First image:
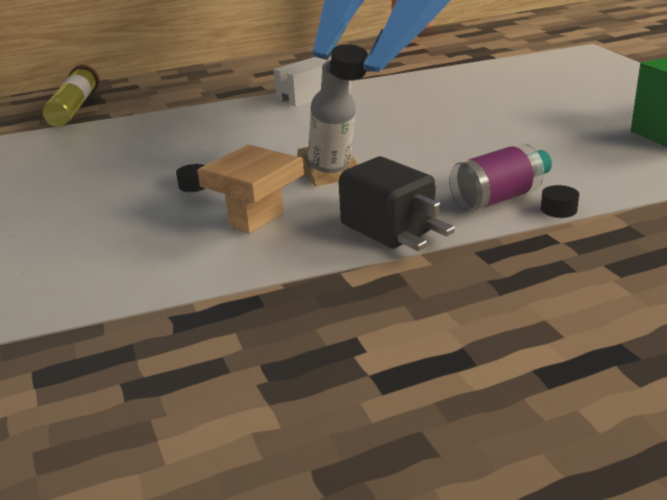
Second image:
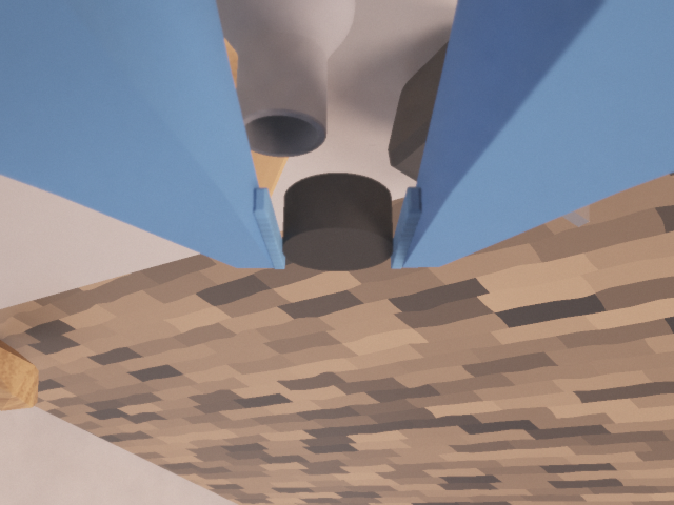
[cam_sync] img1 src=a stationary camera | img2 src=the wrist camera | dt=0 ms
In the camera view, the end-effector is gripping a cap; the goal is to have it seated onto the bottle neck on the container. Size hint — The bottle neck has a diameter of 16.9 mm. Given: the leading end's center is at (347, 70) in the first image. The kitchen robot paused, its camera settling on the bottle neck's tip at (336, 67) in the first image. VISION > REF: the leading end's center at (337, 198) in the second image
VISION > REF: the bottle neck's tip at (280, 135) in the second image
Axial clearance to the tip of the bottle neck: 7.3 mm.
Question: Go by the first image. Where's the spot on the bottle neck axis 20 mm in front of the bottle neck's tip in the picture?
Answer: (338, 37)
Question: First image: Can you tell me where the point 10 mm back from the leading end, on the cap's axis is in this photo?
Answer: (349, 55)
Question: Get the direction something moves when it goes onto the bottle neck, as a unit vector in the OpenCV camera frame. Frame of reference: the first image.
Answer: [-0.06, 0.68, 0.73]
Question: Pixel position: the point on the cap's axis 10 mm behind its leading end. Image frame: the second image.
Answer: (337, 245)
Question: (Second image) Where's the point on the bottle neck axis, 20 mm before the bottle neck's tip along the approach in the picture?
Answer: (277, 237)
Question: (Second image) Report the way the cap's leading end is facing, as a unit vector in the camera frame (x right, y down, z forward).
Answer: [0.00, -0.92, 0.39]
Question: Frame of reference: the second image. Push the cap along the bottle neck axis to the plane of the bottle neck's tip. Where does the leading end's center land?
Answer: (337, 164)
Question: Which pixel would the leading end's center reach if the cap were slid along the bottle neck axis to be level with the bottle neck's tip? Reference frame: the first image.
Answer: (346, 81)
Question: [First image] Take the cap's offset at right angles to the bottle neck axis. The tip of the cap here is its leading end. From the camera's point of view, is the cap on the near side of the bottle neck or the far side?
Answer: The near side.
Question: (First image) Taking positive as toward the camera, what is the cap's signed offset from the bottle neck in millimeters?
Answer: +13.8 mm
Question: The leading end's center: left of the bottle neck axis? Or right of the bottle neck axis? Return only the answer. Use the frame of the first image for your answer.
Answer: right
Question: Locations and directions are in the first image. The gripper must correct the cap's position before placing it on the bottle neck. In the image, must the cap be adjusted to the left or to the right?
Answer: To the left
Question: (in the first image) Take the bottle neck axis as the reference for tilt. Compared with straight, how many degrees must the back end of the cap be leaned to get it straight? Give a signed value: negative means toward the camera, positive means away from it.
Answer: -2°
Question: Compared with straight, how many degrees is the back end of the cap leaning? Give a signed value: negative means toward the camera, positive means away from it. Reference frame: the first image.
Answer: +2°
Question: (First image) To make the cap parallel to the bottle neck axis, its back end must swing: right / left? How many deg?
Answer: 0°
